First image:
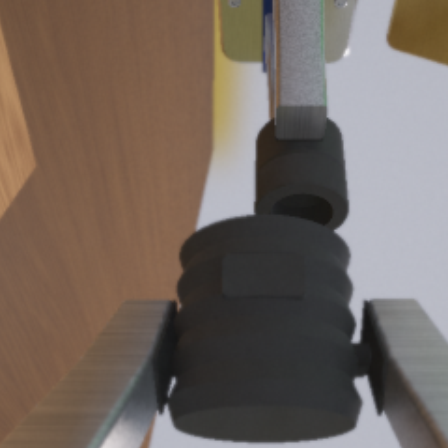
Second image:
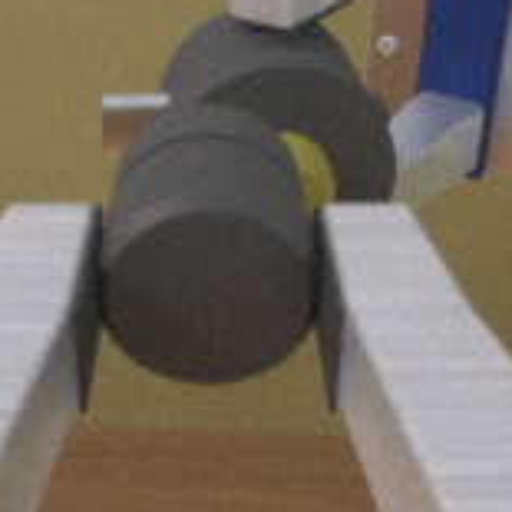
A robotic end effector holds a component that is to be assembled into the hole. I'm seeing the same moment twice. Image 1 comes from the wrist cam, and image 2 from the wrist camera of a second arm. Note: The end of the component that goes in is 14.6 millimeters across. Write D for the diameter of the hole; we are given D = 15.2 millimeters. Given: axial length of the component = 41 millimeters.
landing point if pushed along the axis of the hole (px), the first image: (265, 183)
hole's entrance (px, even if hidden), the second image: (208, 189)
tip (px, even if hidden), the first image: (264, 229)
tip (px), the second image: (287, 204)
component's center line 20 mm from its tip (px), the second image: (270, 143)

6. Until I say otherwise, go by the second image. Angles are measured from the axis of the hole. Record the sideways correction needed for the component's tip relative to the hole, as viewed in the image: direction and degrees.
Left, 3°

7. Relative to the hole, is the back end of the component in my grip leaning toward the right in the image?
No
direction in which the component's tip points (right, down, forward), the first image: [0.00, -0.89, 0.45]
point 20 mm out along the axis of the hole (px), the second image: (208, 124)
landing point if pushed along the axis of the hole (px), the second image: (295, 251)
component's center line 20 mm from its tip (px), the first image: (264, 317)
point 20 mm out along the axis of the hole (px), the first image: (304, 286)
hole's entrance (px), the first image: (301, 214)

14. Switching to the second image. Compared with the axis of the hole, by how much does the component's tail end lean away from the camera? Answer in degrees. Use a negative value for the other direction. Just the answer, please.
-1
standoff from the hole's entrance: 12.6 mm

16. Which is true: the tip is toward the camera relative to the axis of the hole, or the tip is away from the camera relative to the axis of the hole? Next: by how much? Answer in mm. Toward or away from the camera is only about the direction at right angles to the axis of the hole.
away, 9.8 mm
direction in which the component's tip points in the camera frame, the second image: [0.06, 0.44, -0.89]
